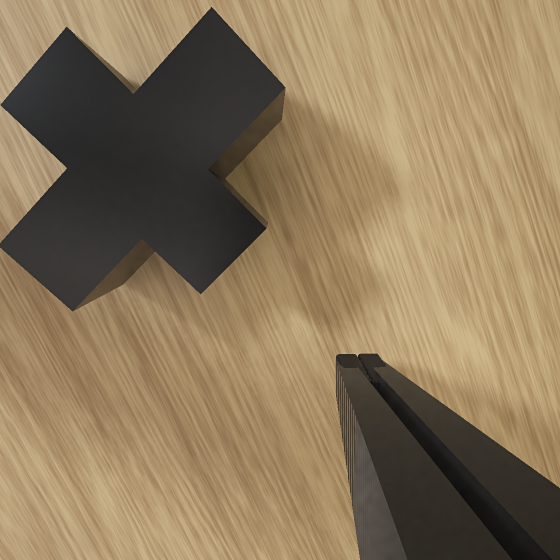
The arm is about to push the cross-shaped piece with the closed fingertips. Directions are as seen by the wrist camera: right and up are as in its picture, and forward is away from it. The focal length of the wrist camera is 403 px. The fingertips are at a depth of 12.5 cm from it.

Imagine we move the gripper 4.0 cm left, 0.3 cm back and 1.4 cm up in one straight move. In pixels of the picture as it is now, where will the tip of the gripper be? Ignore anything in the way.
(226, 328)

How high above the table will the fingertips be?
1.6 cm

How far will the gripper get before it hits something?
All the way

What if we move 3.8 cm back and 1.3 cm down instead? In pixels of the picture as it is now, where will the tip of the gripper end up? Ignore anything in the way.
(389, 470)
